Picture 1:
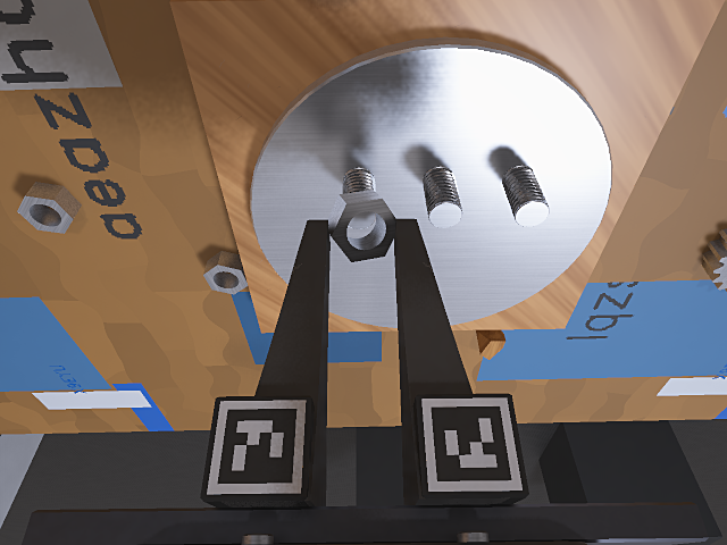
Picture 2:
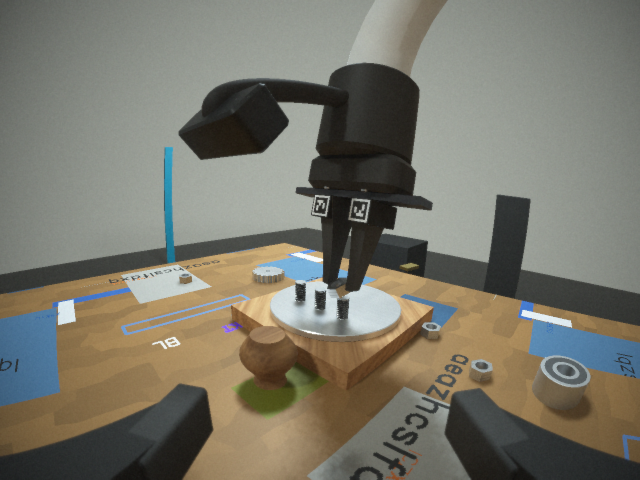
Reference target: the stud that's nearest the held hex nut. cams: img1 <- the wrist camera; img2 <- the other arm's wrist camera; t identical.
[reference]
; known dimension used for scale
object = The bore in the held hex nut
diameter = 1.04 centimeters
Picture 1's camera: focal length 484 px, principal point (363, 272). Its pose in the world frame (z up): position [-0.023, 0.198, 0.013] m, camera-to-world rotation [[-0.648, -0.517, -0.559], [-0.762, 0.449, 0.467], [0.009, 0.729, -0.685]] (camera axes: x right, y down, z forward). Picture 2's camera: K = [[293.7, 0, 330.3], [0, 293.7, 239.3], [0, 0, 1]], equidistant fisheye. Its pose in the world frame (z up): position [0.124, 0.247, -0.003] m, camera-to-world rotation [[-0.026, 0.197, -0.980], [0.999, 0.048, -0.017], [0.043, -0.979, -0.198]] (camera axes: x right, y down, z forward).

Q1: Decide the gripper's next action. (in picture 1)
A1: Swing the held hex nut's back end 15° left and 21° away from the camera, pivoting on its leading end. Shift the held hex nut 3.2 mm away from the camera. Then push it straight on.
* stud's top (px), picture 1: (359, 217)
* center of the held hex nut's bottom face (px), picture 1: (357, 220)
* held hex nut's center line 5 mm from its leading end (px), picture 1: (362, 226)
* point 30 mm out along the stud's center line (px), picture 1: (359, 298)
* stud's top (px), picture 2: (343, 297)
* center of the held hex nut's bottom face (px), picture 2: (341, 292)
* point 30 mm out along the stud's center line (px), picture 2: (345, 260)
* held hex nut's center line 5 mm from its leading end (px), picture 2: (339, 287)
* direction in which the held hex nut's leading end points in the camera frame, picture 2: [0.39, 0.88, 0.26]
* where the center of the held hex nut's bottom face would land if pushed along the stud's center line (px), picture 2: (341, 298)
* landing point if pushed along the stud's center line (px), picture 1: (357, 208)

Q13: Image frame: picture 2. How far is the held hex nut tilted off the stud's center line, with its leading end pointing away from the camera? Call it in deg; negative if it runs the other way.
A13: 7

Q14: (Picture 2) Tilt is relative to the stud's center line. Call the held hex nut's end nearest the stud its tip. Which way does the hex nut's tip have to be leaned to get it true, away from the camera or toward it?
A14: Toward

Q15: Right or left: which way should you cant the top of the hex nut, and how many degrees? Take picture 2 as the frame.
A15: Right, 25 degrees

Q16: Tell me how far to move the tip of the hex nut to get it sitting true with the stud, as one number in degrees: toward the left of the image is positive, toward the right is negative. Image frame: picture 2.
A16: 25°
